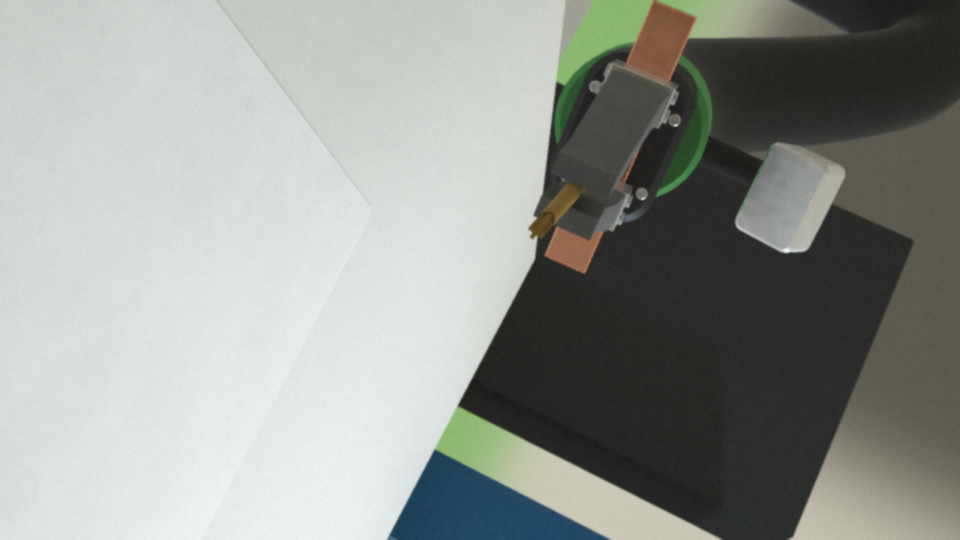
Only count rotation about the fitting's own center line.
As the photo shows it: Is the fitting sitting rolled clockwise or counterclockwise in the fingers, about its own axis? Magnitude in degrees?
clockwise, 13°
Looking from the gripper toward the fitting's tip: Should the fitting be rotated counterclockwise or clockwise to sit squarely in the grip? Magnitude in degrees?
clockwise, 13°
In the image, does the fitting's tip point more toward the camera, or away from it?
toward
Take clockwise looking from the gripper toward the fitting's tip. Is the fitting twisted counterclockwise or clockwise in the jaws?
counterclockwise
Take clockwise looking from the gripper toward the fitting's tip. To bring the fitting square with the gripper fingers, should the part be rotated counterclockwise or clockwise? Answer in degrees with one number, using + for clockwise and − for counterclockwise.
13
